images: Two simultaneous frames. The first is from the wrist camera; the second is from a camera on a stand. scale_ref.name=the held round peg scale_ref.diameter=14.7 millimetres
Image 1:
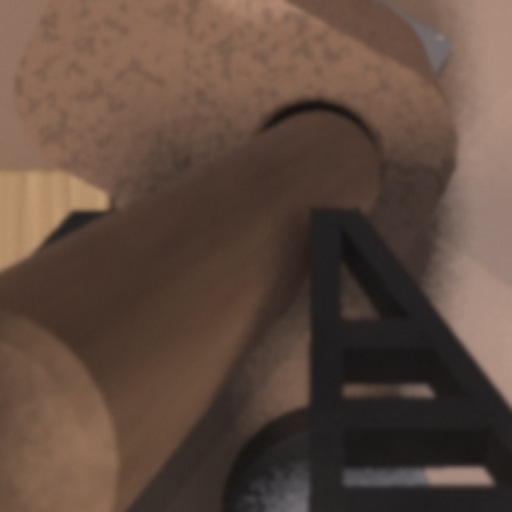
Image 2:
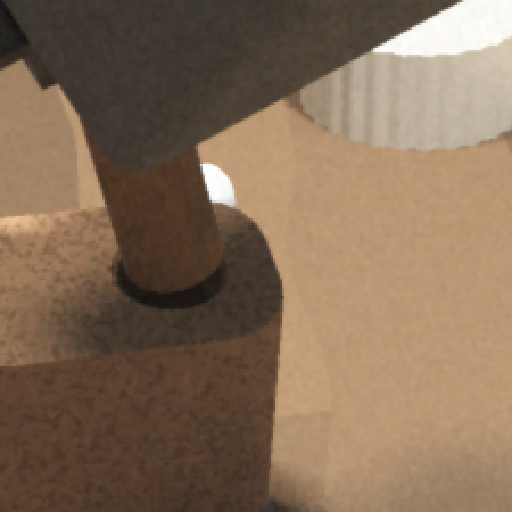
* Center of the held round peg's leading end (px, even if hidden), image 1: [321, 171]
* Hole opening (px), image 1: [315, 162]
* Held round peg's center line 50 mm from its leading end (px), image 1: [191, 277]
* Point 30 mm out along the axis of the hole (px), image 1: [312, 258]
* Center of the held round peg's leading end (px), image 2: [175, 261]
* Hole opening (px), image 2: [168, 270]
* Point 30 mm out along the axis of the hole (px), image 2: [176, 107]
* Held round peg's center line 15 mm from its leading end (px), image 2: [153, 184]
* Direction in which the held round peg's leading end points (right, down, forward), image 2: [0.24, 0.79, 0.56]
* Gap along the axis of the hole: 2 mm
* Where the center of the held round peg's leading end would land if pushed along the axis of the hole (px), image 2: [174, 270]
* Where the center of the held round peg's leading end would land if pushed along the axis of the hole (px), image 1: [321, 167]

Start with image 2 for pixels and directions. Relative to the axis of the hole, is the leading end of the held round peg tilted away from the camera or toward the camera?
Away

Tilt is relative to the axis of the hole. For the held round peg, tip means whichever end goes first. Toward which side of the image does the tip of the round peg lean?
Right

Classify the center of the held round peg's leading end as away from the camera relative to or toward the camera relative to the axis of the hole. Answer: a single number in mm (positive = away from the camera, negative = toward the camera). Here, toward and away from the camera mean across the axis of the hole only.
0

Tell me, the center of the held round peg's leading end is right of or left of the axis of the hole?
Right
